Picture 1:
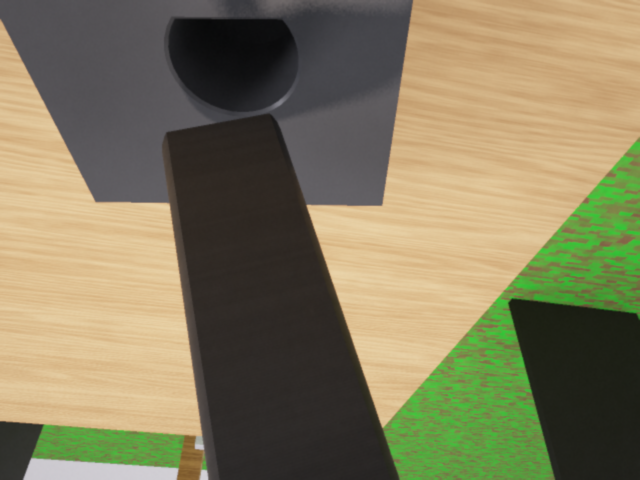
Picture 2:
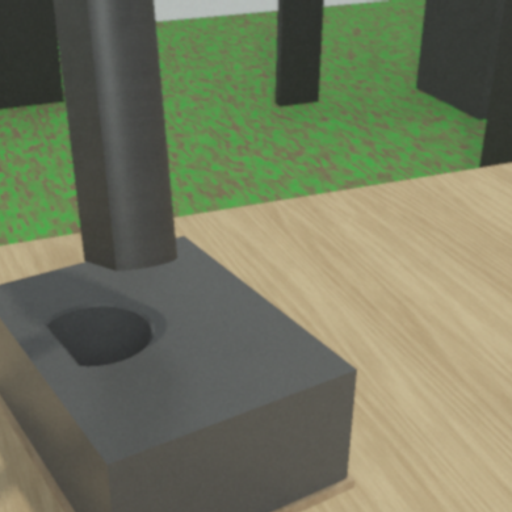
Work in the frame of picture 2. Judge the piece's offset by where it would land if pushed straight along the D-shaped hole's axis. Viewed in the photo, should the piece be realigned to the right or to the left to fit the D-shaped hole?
Left
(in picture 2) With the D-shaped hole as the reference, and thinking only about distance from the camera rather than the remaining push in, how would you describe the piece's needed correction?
Closer to the camera
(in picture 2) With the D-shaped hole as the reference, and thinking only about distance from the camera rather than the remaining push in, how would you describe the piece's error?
Further from the camera than the target
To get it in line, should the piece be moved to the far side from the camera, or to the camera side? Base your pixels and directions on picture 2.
To the camera side, 4 mm.
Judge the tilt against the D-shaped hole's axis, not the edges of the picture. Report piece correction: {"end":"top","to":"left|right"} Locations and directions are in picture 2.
{"end":"top","to":"right"}
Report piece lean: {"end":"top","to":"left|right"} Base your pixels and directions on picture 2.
{"end":"top","to":"left"}
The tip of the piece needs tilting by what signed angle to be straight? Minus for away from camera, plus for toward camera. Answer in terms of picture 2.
-18°
